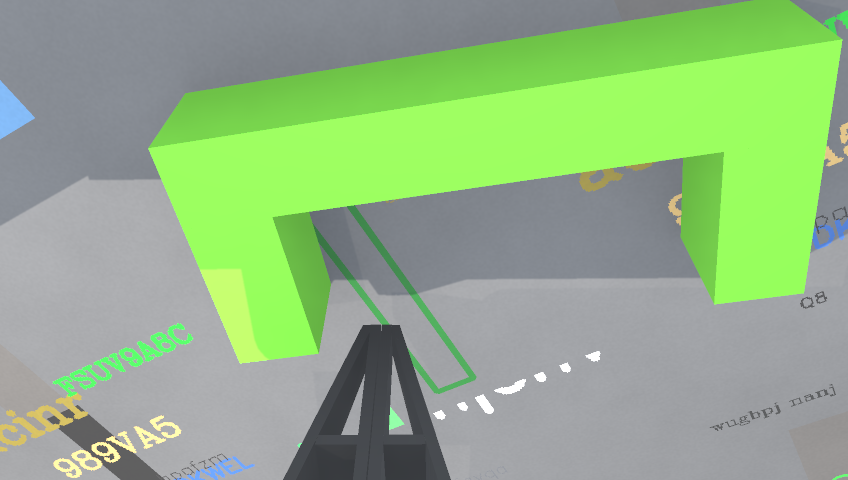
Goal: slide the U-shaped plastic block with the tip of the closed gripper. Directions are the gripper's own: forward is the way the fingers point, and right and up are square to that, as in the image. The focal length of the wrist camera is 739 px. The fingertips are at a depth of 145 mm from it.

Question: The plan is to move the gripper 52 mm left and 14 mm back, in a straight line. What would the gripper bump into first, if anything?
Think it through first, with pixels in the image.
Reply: Path of the gripper's tip: (382, 336) to (90, 391)
Height above the table: 13 mm to 27 mm
After 7 mm, a finger hits the U-shaped plastic block at (316, 353).
Answer: The U-shaped plastic block
